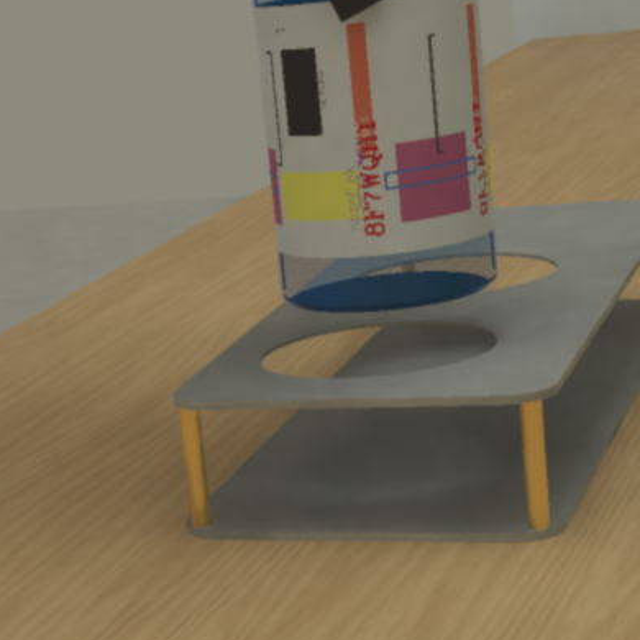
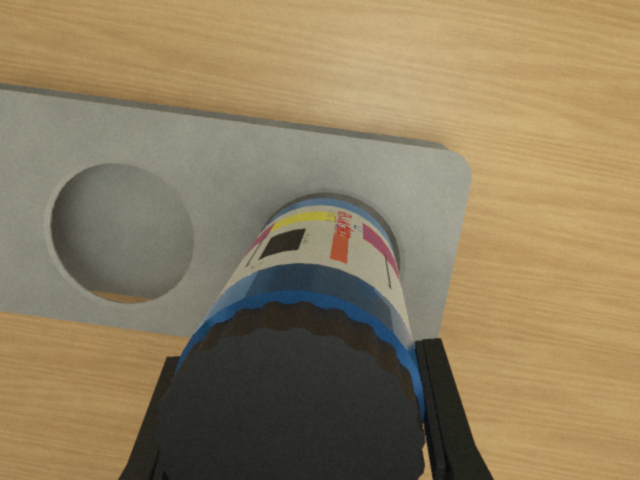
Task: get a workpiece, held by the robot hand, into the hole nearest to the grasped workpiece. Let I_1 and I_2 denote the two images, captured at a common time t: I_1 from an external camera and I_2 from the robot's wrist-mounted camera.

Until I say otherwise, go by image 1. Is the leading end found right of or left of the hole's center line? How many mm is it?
4.2 mm right

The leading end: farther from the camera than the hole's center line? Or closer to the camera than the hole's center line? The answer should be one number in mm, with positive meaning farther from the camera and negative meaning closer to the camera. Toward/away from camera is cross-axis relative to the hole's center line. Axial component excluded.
-0.1

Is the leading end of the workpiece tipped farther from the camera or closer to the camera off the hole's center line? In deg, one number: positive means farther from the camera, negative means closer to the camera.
-1
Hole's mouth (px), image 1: [377, 344]
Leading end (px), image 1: [389, 291]
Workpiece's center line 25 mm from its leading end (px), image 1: [381, 194]
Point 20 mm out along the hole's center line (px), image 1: [370, 269]
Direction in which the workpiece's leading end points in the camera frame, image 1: [0.13, 0.96, 0.25]
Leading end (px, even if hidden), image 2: [323, 266]
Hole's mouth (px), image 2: [326, 265]
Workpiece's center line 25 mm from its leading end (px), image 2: [319, 291]
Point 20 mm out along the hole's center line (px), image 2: [324, 282]
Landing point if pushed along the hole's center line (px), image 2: [325, 255]
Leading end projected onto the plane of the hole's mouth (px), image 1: [393, 343]
